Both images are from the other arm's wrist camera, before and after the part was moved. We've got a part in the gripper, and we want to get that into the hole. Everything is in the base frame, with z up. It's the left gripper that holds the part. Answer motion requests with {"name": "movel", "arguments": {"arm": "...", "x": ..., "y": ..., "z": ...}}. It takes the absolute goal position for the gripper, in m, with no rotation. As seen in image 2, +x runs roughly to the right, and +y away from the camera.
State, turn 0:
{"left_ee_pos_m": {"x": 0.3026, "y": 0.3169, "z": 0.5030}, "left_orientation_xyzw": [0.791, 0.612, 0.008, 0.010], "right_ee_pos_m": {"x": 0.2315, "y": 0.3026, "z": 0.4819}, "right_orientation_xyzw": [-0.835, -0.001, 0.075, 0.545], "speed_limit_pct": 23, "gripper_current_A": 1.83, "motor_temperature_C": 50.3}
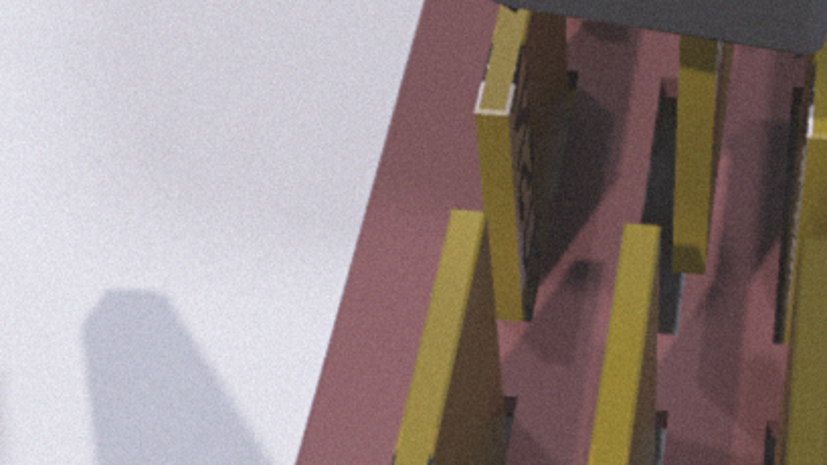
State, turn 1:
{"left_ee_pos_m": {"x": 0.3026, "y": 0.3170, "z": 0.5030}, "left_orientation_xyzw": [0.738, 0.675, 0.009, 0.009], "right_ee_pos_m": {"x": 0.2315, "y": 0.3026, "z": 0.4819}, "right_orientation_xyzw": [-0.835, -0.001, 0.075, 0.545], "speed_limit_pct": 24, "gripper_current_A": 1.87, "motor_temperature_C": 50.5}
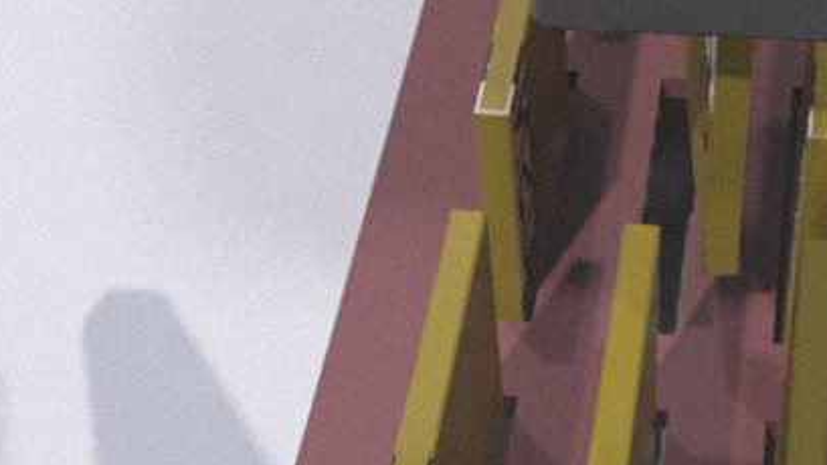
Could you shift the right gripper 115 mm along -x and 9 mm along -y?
{"name": "movel", "arguments": {"arm": "right", "x": 0.1165, "y": 0.2936, "z": 0.4819}}
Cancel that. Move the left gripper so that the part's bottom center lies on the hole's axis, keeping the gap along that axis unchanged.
{"name": "movel", "arguments": {"arm": "left", "x": 0.3002, "y": 0.3202, "z": 0.5030}}
